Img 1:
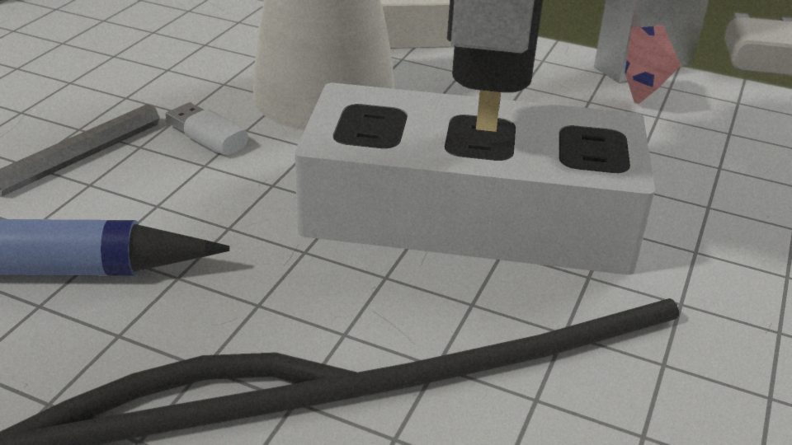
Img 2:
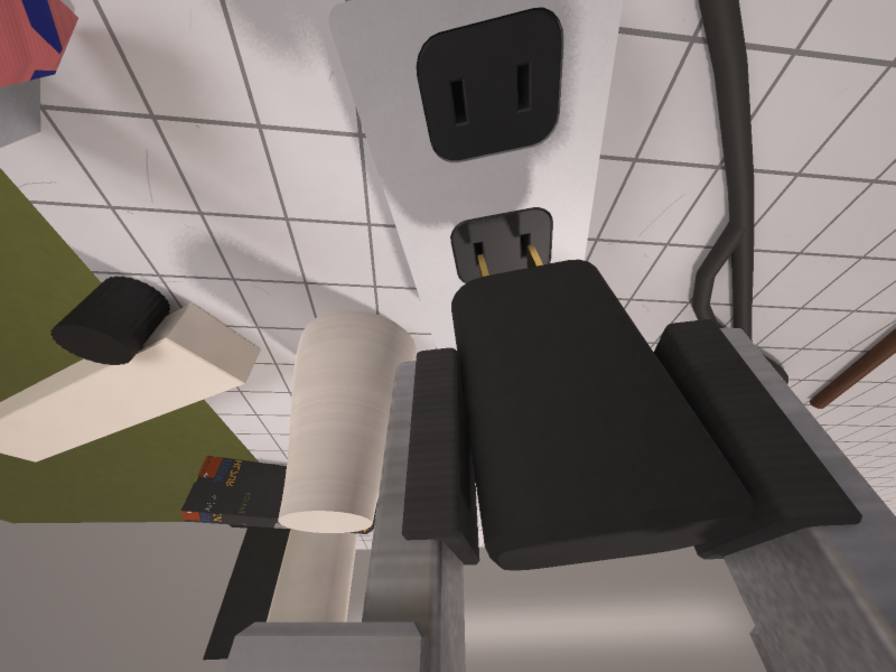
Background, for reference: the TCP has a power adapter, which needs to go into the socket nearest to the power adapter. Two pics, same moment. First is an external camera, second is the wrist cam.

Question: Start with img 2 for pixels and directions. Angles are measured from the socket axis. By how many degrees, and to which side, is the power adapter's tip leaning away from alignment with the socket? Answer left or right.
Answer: 4 degrees, left
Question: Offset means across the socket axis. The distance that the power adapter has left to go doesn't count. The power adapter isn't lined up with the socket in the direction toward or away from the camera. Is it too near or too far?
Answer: Too near
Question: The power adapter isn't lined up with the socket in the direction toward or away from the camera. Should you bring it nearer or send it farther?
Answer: Farther
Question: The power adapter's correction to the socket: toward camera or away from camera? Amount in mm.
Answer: Away from camera, 1.6 mm.
